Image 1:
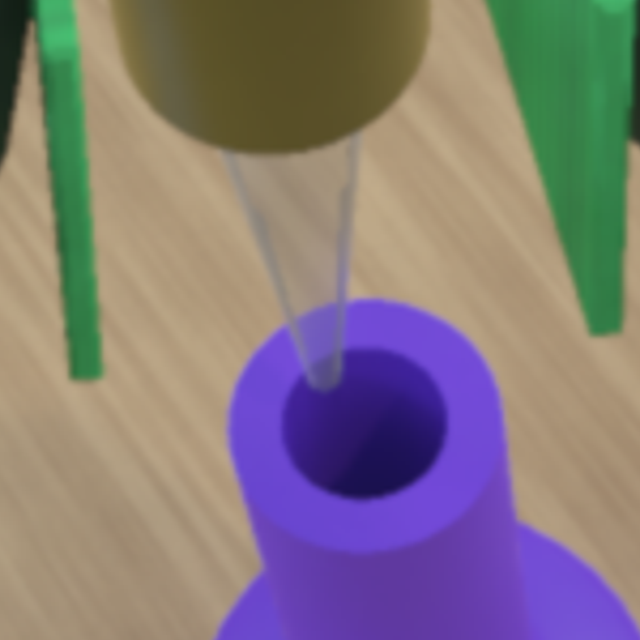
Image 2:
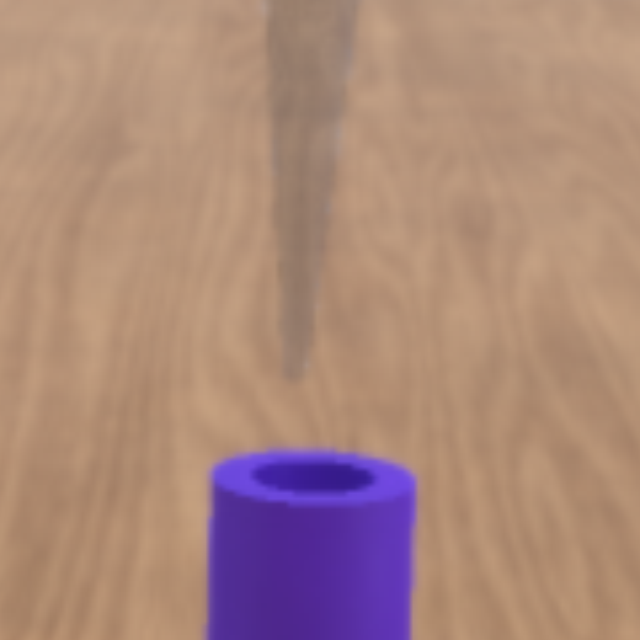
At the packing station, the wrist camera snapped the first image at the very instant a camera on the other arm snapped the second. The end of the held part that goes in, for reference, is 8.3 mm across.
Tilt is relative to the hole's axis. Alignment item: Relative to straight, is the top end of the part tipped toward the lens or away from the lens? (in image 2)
The top end is tipped 3° toward the lens.

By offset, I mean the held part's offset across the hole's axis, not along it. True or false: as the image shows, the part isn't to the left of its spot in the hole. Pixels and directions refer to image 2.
False
